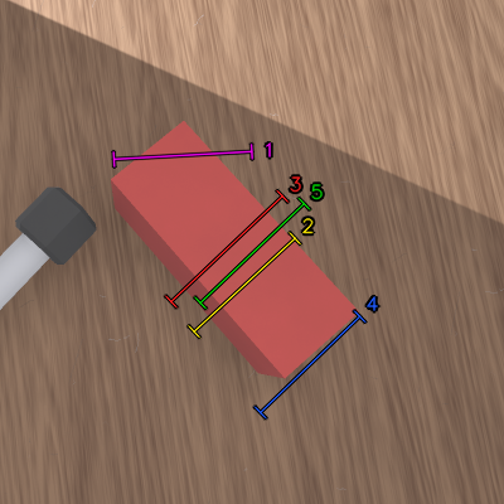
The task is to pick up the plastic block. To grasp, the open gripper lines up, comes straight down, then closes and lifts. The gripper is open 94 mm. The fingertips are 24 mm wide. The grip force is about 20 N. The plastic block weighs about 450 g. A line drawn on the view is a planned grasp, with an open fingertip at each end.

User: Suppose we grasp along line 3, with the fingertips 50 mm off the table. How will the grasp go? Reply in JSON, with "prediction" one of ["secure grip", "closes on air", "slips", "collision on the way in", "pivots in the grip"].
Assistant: {"prediction": "secure grip"}
